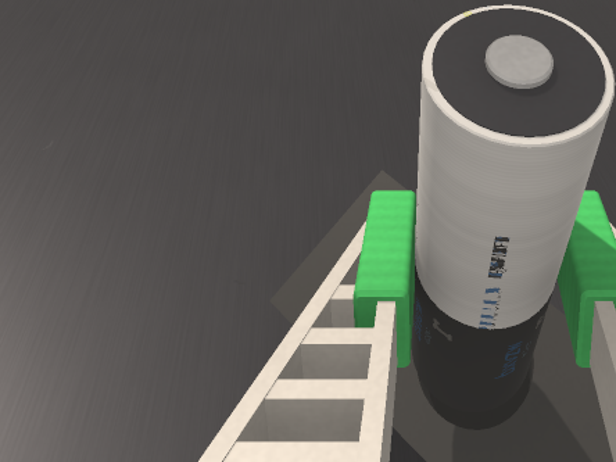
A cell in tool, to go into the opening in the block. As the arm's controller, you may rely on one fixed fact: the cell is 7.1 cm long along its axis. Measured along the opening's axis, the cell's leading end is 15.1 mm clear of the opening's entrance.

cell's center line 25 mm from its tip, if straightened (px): [464, 313]
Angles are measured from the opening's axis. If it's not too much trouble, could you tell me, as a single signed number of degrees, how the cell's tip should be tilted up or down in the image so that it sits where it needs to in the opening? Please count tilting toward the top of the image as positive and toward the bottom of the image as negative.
+13.3°
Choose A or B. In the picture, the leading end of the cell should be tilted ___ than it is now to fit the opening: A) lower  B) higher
B
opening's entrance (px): [474, 357]
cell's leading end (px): [470, 344]
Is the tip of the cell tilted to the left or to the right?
The tip is tilted to the left.
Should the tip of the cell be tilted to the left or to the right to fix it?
The tip should be tilted to the right.
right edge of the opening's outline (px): [533, 357]
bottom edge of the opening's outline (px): [476, 429]
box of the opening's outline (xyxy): [416, 293, 533, 429]
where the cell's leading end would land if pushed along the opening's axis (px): [473, 357]
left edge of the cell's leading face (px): [411, 341]
